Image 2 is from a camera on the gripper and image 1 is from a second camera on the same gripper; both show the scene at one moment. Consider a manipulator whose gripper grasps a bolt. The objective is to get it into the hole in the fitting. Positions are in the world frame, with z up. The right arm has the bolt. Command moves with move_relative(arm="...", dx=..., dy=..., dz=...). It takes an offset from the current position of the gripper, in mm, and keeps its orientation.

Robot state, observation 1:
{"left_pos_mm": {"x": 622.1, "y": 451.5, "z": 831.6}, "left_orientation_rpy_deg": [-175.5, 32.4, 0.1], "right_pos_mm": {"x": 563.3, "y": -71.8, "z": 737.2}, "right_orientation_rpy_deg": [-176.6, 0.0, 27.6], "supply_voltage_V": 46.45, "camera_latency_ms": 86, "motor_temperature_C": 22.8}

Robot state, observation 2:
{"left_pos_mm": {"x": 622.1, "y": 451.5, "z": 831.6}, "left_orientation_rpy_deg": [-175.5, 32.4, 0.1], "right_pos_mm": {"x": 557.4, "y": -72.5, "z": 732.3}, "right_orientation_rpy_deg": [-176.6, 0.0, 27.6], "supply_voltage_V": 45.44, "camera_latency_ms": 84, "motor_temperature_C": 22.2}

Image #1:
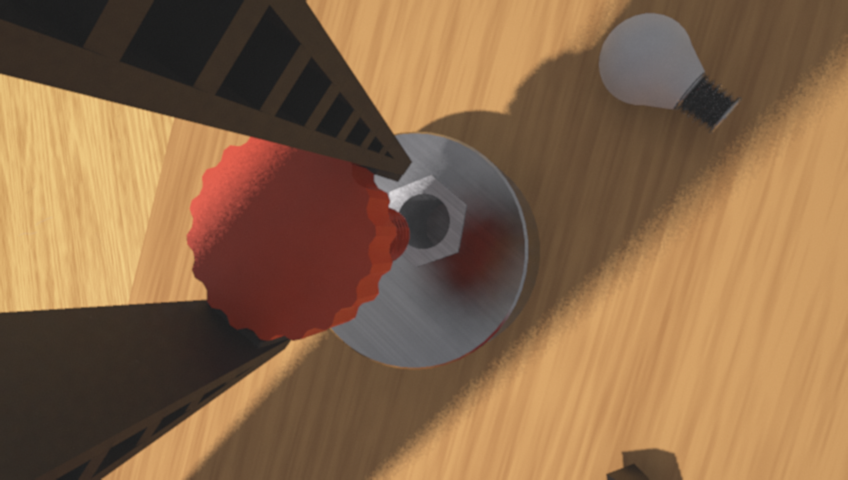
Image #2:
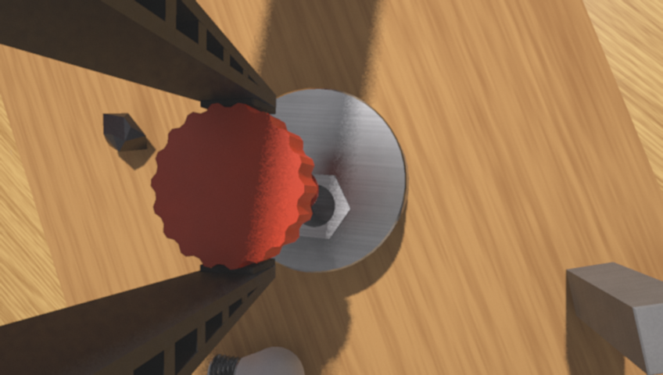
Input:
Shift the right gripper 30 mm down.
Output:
move_relative(arm="right", dx=0.0, dy=0.0, dz=-30.0)
